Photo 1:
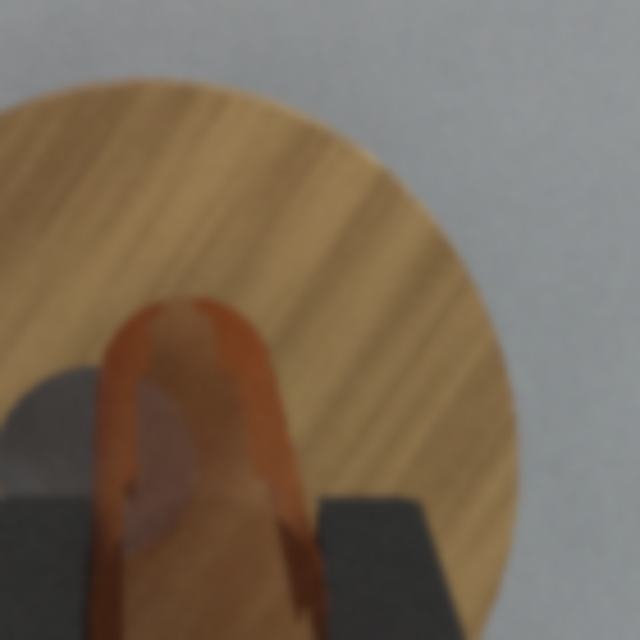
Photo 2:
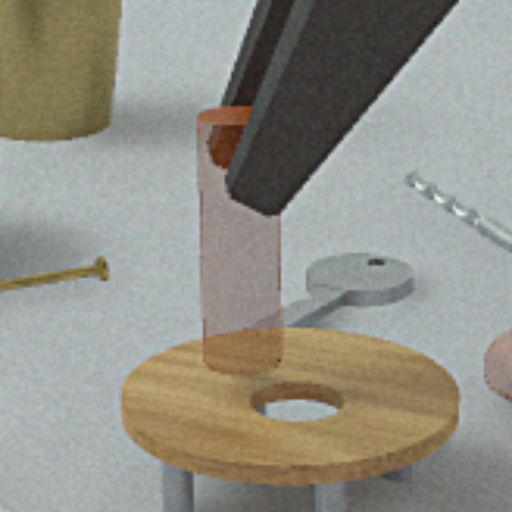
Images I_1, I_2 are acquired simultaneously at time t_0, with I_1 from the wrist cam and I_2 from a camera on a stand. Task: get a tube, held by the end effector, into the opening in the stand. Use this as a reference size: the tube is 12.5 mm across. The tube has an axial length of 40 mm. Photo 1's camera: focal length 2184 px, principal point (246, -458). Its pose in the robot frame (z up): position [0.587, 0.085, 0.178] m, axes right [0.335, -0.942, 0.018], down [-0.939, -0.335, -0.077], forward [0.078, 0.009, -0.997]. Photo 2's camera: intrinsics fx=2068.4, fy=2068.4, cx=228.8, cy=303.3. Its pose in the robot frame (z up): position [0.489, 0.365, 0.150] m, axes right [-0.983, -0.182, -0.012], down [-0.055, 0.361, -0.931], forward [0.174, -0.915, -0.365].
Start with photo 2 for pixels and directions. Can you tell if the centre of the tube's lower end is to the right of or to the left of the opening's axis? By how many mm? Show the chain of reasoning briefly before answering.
Leading end at (242, 363), opening at (296, 401)
Gap along the axis ≈ 4.2 mm
Pushed straight in, it lands at (243, 387)
Its miss has a component of 53.8 px to the left
Scale that way ≈ 6.39 px/mm
Offset = 53.8 / 6.39 = 8.4 mm
Answer: 8.4 mm left
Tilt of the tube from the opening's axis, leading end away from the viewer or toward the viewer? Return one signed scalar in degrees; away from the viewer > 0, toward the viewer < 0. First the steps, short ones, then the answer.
Leading end at (242, 363)
30 mm back along its center line: (239, 178)
If it were straight, that would be at (240, 181)
The difference has a component of 2.5 px away from the viewer
At about 2.04 px/mm, that's 2.5 / 2.04 = 1.2 mm
Its back end leans asin(1.2 / 30) = 2° that way, so its leading end points toward the viewer
Answer: -2
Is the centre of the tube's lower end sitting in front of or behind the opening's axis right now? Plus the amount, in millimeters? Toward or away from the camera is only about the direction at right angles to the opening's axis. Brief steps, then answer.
Photo 2: leading end at (242, 363), opening at (296, 401)
Photo 1: leading end at (185, 383), opening at (92, 472)
Let g be the gap along the axis, d the offset away from photo 2's camera, and s the offset to the right in photo 2
s ≈ -8.4 mm
In photo 2 it looks 6.0 mm out along the axis: 0.91 g + 0.41 d + 0.01 s = 6.0
In photo 1 it looks 5.5 mm across the axis (right is positive): 1.0 d - 0.03 s = 5.5
Solving: g = 4.3 mm, d = 5.2 mm
Answer: 5.2 mm behind
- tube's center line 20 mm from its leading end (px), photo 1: (196, 484)
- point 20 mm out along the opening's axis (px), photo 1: (76, 584)
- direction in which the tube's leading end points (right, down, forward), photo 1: [-0.06, 0.08, 1.00]
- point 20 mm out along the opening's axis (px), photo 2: (296, 280)
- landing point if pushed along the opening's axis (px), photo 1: (186, 365)
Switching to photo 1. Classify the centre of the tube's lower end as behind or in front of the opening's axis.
in front
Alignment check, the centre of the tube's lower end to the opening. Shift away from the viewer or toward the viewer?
away
